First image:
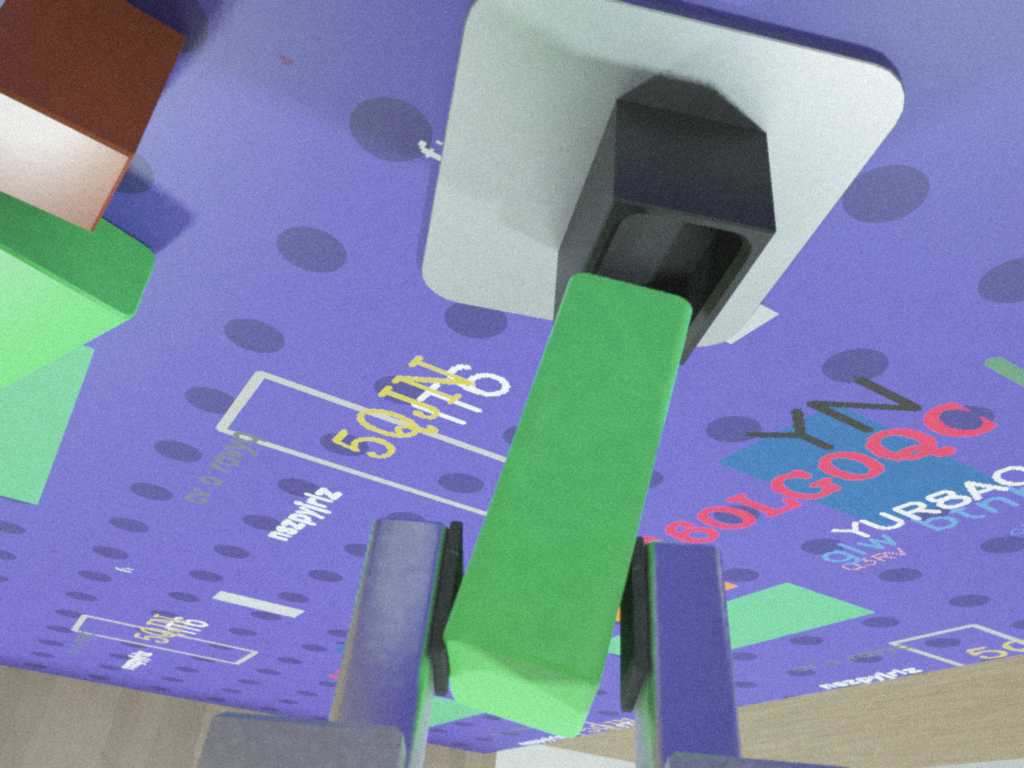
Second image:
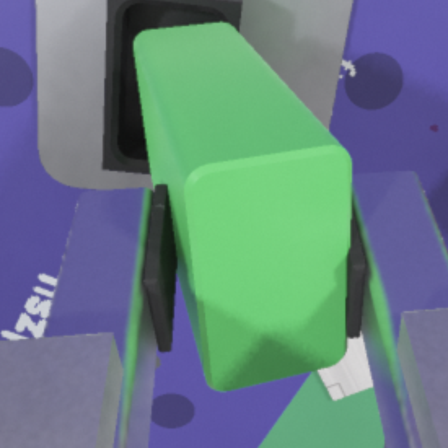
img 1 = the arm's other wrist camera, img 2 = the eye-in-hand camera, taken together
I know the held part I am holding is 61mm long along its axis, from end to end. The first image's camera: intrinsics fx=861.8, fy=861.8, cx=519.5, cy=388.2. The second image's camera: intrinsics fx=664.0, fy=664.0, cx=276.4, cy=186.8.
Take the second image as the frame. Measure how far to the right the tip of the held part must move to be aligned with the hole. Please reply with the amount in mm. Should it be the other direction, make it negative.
-6
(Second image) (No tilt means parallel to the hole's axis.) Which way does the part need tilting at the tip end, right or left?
Right
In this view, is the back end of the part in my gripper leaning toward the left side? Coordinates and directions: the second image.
No
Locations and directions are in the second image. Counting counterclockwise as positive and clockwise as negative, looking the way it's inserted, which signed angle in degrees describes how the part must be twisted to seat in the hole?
-10°
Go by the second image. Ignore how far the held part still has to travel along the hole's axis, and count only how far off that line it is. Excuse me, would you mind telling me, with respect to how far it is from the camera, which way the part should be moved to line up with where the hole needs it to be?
Farther from the camera
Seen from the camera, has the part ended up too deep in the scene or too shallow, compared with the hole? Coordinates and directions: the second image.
Too shallow
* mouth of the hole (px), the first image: (652, 293)
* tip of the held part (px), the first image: (619, 345)
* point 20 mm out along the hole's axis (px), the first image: (652, 388)
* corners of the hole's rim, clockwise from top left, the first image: (626, 215), (750, 241), (674, 356), (570, 336)
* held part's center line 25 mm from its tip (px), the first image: (582, 468)
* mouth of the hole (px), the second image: (168, 91)
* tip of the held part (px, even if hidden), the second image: (192, 109)
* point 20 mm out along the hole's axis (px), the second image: (159, 124)
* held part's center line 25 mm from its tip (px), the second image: (217, 160)
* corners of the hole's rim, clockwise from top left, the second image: (122, 2), (226, 15), (209, 169), (115, 159)
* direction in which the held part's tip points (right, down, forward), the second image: [-0.28, -0.45, 0.85]
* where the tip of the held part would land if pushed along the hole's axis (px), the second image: (195, 90)
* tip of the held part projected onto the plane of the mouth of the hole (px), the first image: (620, 290)
